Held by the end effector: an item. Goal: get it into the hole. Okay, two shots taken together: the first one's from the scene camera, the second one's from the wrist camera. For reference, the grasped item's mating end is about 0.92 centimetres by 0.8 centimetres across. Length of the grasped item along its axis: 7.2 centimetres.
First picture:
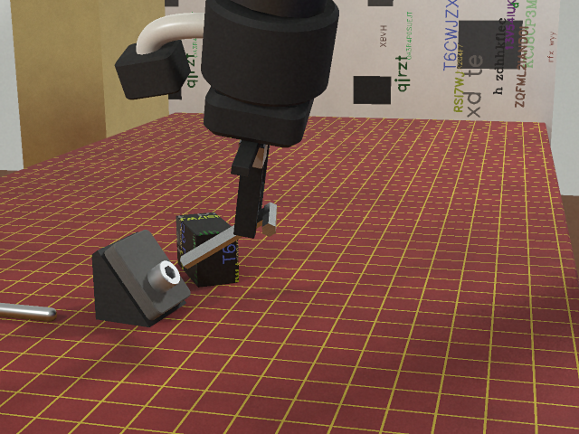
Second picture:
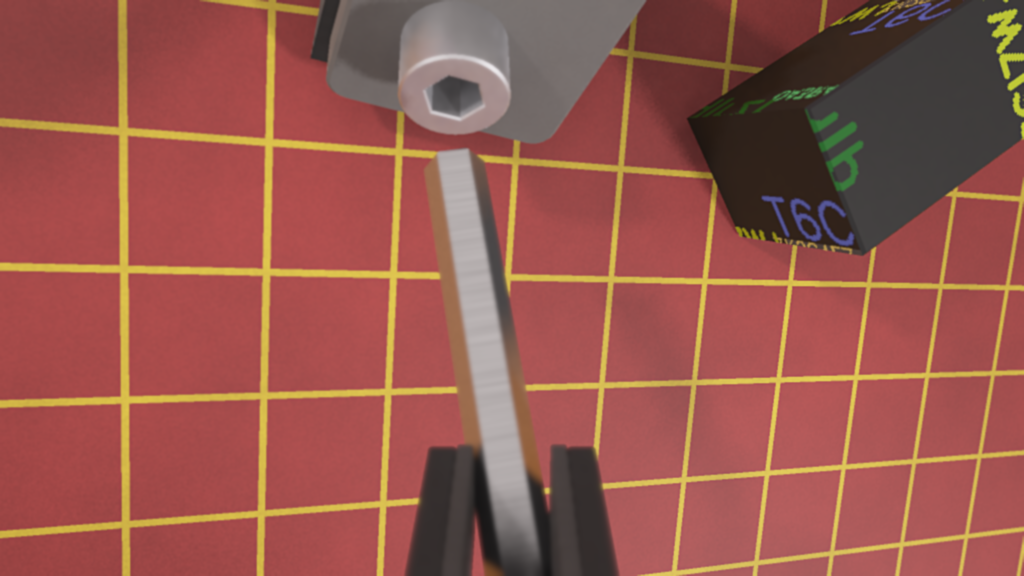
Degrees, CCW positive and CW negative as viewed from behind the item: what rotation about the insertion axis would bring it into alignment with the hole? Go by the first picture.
-23°
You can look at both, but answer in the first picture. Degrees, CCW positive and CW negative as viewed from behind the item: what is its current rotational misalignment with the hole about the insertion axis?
23°
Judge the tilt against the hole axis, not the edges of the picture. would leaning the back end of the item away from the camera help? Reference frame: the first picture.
no
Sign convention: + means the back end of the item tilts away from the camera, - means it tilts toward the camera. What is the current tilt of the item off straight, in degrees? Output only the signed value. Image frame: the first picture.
+10
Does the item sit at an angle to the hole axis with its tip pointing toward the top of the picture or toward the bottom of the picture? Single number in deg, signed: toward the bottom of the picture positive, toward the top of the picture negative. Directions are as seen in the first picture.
-5
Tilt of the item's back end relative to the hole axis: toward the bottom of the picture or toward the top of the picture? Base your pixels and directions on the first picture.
down
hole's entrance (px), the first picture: [170, 272]
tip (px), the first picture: [183, 263]
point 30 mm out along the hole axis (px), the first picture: [202, 249]
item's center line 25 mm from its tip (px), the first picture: [215, 244]
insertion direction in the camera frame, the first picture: [-0.73, 0.52, 0.44]
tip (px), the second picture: [453, 161]
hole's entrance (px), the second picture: [454, 98]
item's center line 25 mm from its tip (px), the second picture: [479, 316]
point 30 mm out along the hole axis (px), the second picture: [454, 259]
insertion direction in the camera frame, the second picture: [-0.03, -0.87, 0.49]
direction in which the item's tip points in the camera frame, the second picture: [-0.17, -0.92, 0.35]
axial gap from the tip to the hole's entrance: 12.6 mm
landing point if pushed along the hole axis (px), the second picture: [453, 99]
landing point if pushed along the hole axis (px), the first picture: [170, 272]
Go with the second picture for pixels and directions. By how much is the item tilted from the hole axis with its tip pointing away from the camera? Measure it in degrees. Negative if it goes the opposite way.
-8
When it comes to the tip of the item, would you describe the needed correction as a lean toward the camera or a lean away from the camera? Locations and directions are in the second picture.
Away
